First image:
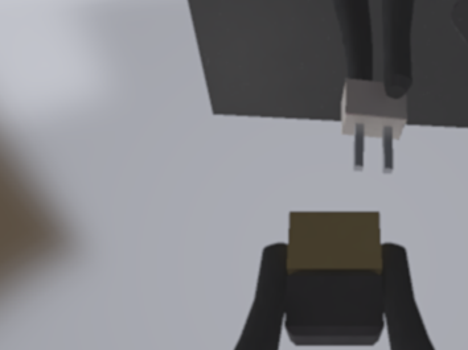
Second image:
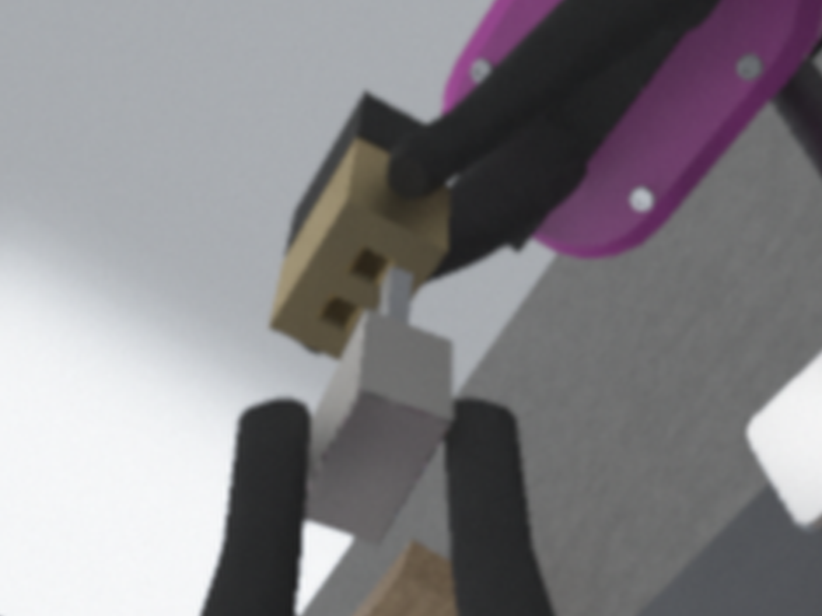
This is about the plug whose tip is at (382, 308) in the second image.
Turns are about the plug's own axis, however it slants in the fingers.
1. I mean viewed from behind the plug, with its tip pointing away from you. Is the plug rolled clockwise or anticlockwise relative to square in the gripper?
clockwise
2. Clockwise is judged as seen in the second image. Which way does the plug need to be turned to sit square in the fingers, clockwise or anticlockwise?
anticlockwise
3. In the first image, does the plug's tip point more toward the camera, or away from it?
toward
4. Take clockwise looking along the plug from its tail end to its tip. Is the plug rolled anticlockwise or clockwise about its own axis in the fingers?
clockwise
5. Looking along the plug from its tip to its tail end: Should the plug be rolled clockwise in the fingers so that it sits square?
yes
